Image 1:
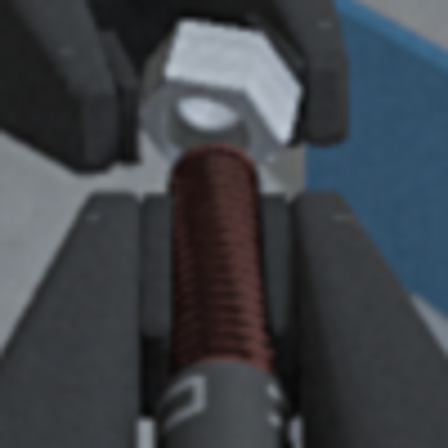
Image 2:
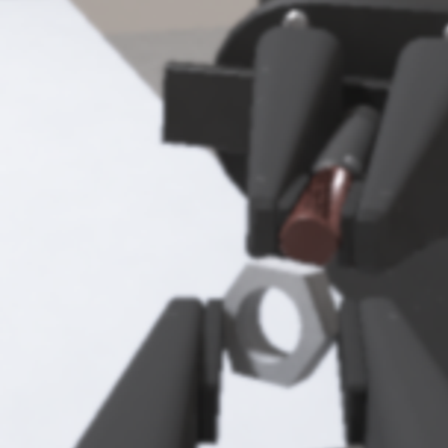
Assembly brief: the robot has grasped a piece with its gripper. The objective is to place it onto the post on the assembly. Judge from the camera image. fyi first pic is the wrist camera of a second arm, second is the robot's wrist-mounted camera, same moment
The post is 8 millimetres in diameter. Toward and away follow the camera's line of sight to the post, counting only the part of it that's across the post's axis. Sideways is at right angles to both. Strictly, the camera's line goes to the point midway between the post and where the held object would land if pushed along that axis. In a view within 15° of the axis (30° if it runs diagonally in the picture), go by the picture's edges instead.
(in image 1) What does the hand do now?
Tilt the piece's tail end 15° to the left and 15° further from the camera, pivoting on its leading end. Move the piece 1 mm to the right and 4 mm nearer to the camera. Then push it straight on.
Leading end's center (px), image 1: [206, 131]
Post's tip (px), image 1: [213, 180]
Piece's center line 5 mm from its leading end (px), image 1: [218, 89]
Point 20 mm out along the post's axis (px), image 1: [209, 44]
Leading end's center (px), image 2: [290, 316]
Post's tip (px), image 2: [308, 243]
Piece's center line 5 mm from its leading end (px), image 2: [273, 322]
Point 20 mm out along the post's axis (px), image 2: [277, 307]
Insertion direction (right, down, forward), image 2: [0.20, -0.11, 0.97]
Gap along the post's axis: 13 mm
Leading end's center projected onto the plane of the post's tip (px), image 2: [309, 275]
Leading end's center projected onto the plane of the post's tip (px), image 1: [209, 225]
